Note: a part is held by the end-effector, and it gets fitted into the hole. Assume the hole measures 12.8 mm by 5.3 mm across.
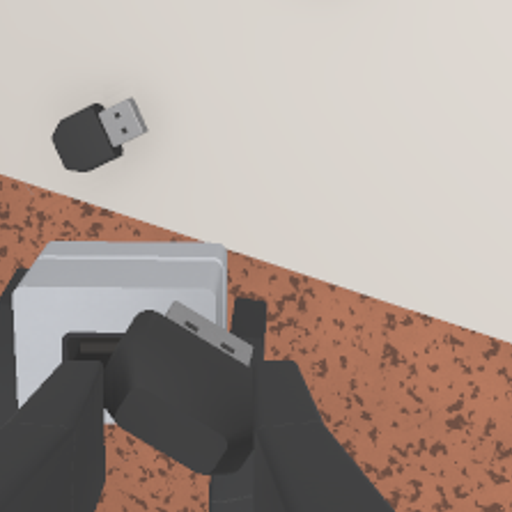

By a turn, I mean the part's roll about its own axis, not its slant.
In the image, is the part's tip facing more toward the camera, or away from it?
away
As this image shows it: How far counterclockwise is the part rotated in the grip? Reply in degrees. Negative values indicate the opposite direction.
-31
